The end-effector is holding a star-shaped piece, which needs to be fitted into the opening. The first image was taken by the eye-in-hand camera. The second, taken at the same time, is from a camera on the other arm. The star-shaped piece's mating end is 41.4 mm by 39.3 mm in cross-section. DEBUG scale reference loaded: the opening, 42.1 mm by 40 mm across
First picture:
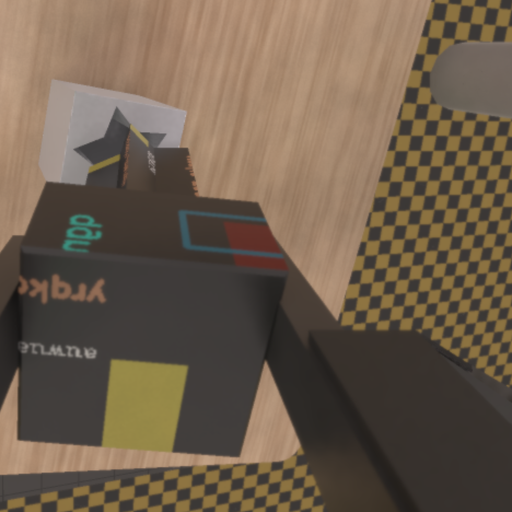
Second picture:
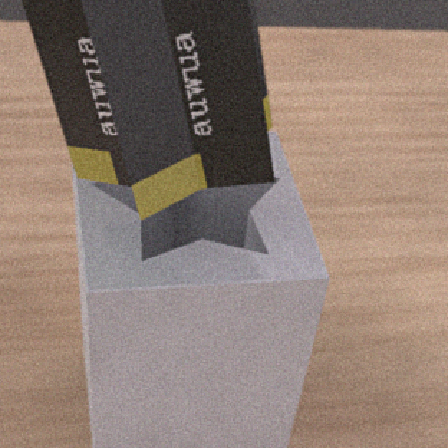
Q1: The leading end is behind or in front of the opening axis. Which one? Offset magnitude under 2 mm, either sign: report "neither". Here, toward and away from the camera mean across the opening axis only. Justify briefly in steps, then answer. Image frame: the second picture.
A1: The second picture: leading end at [185, 164], opening at [193, 200]
The first picture: leading end at [141, 172], opening at [122, 156]
Let g be the gap along the axis, d the offset away from the second picture's camera, and s the offset to the right in the second picture
s ≈ -2.0 mm
In the second picture it looks 6.9 mm out along the axis: 0.77 g + 0.63 d = 6.9
In the first picture it looks 10.2 mm out along the axis: 0.31 g - 0.9 d - 0.29 s = 10.2
Solving: g = 13.8 mm, d = -5.9 mm
Final answer: In front
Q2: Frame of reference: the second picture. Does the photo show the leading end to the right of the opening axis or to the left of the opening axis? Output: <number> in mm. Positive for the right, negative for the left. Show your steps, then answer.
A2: Leading end at [185, 164], opening at [193, 200]
Gap along the axis ≈ 13.7 mm
Pushed straight in, it lands at [182, 217]
Its miss has a component of 9.6 px to the left
Scale that way ≈ 4.77 px/mm
Offset = 9.6 / 4.77 = 2.0 mm
Final answer: -2.0
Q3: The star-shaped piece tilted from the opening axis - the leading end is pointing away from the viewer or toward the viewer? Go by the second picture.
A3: Toward
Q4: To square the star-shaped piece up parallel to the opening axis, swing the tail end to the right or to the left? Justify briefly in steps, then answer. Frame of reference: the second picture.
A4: Leading end at [185, 164]
20 mm back along its center line: [163, 63]
If it were straight, that would be at [191, 73]
The difference has a component of 28.8 px to the left
At about 5.63 px/mm, that's 28.8 / 5.63 = 5.1 mm
Its tail end leans asin(5.1 / 20) = 15° that way, so its leading end points to the right
Final answer: Right
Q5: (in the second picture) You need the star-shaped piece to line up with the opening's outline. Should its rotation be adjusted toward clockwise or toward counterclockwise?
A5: It should be adjusted toward clockwise.
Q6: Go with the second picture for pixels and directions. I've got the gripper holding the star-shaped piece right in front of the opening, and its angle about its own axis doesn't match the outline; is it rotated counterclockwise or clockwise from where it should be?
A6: It's rotated 7° counterclockwise from where it should be.
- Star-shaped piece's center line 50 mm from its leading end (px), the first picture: [141, 231]
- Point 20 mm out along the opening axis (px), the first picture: [134, 166]
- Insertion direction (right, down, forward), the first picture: [-0.28, -0.25, 0.93]
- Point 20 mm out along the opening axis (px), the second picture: [198, 121]
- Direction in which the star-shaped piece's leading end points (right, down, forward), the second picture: [0.12, 0.78, 0.61]
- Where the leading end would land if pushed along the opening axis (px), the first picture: [133, 165]
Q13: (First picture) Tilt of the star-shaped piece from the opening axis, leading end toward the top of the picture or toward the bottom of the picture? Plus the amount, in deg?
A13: Up, 9°
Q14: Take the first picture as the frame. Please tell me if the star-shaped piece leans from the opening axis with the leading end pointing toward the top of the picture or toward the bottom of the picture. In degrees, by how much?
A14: Up, 9°
